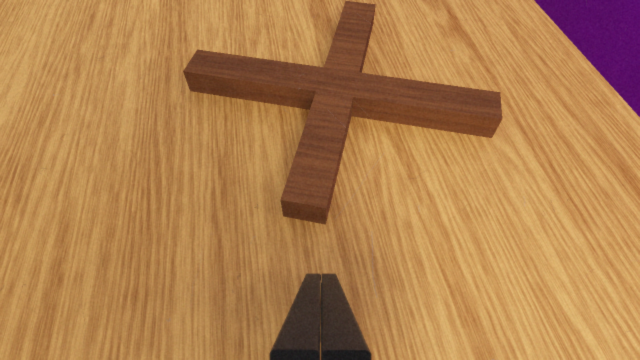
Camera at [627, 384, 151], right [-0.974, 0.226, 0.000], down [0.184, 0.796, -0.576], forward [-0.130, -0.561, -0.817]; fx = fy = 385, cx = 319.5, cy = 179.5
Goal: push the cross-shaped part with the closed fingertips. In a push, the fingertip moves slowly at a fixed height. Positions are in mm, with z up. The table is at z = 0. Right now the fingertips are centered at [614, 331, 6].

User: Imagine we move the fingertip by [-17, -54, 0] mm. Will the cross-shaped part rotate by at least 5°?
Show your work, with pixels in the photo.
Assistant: The push goes from [321, 280] to [330, 165].
In the photo, it goes mostly up.
The center of mass is at [337, 91].
The push's line passes through the center of mass.
Pushing up, through the center of mass, slides it with almost no turn.
Answer: No.

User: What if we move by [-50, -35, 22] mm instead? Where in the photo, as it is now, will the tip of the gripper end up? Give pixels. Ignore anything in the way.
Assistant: [420, 154]

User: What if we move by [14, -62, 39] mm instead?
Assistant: [250, 102]

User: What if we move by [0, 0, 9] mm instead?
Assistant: [321, 270]
